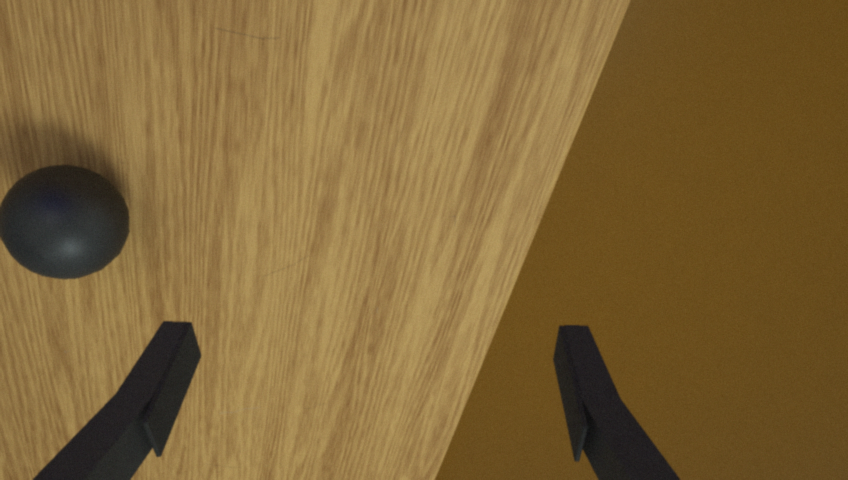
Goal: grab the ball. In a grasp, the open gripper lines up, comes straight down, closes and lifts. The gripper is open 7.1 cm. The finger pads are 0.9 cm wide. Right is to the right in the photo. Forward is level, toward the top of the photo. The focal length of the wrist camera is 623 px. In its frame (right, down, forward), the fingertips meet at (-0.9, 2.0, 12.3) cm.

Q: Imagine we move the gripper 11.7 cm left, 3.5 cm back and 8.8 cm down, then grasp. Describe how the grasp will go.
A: It's held firmly, and lifts cleanly.

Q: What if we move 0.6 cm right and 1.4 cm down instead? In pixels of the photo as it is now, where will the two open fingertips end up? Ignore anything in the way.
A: (243, 293) and (573, 296)

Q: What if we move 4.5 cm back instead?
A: (237, 473) and (532, 476)
